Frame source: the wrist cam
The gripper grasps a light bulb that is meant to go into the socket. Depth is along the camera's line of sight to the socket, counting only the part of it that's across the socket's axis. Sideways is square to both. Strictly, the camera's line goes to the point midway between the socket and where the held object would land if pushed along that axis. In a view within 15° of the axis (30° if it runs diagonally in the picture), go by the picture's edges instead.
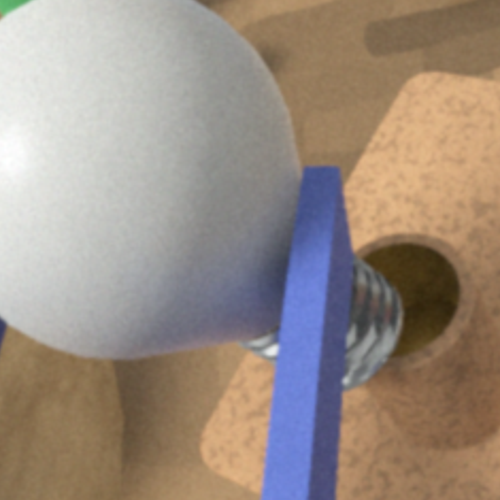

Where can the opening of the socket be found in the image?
(395, 298)
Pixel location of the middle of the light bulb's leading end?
(352, 334)
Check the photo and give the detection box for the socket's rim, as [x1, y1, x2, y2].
[334, 243, 460, 357]
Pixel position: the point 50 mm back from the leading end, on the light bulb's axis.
(28, 104)
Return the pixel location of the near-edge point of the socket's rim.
(428, 345)
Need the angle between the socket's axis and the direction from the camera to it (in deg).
33.6 degrees
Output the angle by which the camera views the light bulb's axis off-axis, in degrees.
47.4 degrees
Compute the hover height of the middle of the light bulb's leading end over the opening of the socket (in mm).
3.8 mm
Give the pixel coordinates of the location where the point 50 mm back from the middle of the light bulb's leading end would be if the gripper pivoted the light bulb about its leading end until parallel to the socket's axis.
(162, 53)
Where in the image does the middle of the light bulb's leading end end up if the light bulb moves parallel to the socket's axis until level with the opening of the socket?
(362, 346)
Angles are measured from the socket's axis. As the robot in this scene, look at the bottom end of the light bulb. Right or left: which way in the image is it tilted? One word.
right
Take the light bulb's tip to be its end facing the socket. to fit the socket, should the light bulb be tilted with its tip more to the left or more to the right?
left
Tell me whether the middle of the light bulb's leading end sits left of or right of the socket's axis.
Left
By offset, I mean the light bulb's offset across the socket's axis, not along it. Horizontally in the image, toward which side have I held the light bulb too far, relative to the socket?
The left.
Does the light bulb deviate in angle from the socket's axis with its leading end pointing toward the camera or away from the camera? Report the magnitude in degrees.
Toward, 11.2 degrees
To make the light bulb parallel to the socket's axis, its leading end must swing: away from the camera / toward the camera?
Away
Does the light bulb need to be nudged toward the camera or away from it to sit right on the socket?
Away from it
